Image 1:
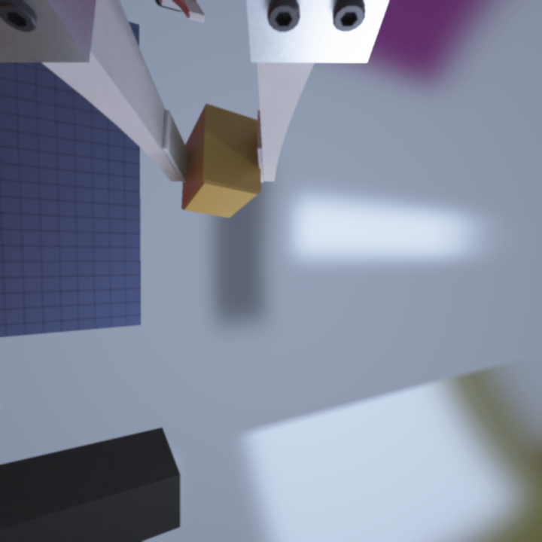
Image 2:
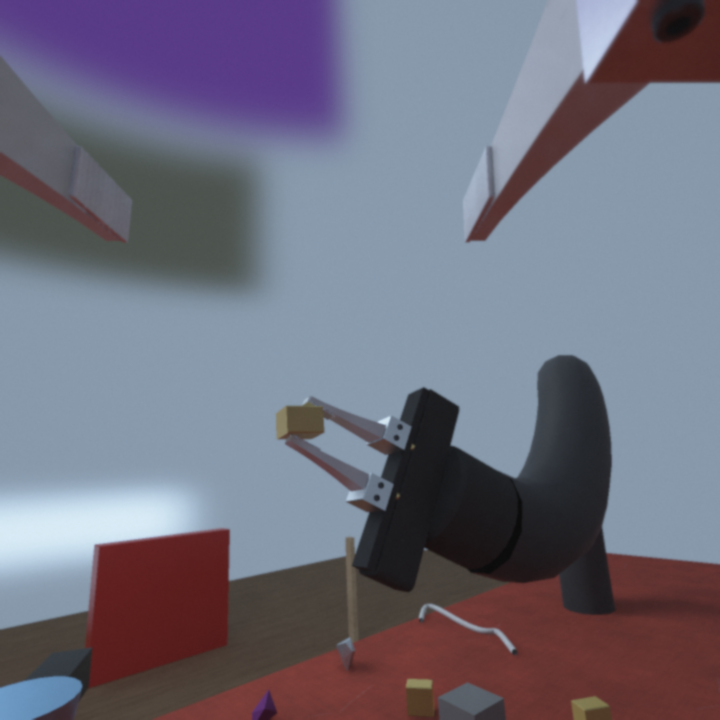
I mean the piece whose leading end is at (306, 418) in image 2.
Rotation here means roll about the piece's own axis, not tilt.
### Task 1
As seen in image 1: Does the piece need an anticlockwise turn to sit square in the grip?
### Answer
Yes
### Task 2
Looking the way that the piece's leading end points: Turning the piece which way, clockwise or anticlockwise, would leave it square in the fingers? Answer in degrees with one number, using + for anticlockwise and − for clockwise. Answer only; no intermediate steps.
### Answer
28
